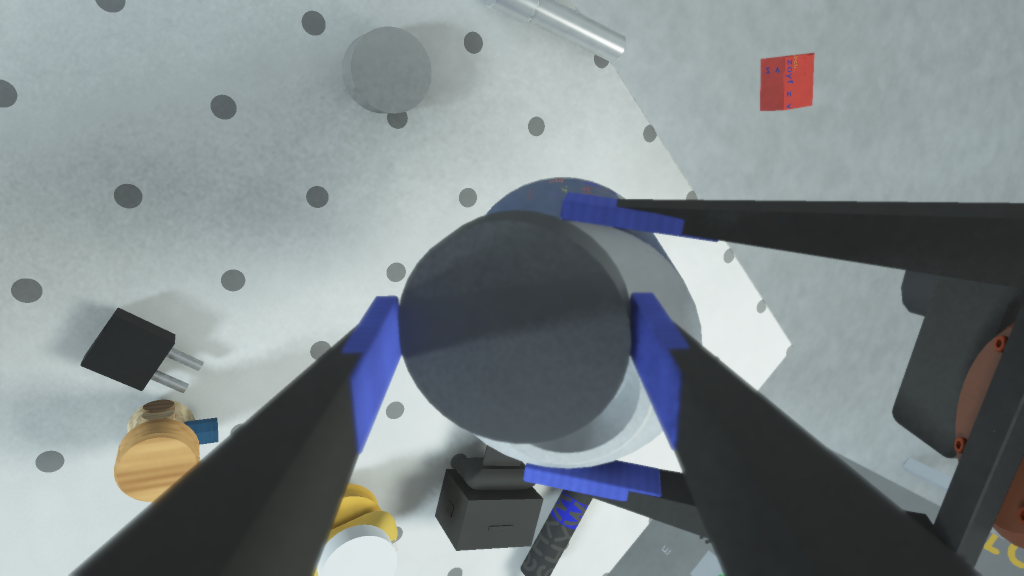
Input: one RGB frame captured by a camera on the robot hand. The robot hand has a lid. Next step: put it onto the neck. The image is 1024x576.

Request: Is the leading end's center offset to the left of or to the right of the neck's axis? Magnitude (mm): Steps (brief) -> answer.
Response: Leading end at [521, 318], neck at [566, 389]
Gap along the axis ≈ 7.2 mm
Pushed straight on, it lands at [522, 307]
Its miss has a component of 46.4 px to the left
Scale that way ≈ 4.0 px/mm
Offset = 46.4 / 4.0 = 11.6 mm
So: Left, 11.6 mm

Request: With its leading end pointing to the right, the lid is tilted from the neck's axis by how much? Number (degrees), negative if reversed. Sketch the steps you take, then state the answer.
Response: Leading end at [521, 318]
10 mm back along its center line: [512, 333]
If it were straight, that would be at [518, 334]
The difference has a component of 6.1 px to the left
At about 4.55 px/mm, that's 6.1 / 4.55 = 1.3 mm
Its back end leans asin(1.3 / 10) = 7° that way, so its leading end points to the right
So: +7

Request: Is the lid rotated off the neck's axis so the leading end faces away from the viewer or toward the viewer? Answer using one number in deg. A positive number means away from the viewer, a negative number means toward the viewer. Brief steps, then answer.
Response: Leading end at [521, 318]
10 mm back along its center line: [512, 333]
If it were straight, that would be at [518, 334]
The difference has a component of 0.9 px toward the viewer
At about 4.21 px/mm, that's 0.9 / 4.21 = 0.2 mm
Its back end leans asin(0.2 / 10) = 1° that way, so its leading end points away from the viewer
So: +1

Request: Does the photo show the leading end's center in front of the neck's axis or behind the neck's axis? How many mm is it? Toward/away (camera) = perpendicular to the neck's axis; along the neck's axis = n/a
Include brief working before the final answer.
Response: Leading end at [521, 318], neck at [566, 389]
Gap along the axis ≈ 7.2 mm
Pushed straight on, it lands at [522, 307]
Its miss has a component of 80.2 px toward the viewer
Scale that way ≈ 3.66 px/mm
Offset = 80.2 / 3.66 = 21.9 mm
So: In front, 21.9 mm
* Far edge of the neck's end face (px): [562, 463]
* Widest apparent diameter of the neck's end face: 172 px
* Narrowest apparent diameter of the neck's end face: 153 px
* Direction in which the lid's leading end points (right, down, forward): [0.20, -0.29, 0.94]
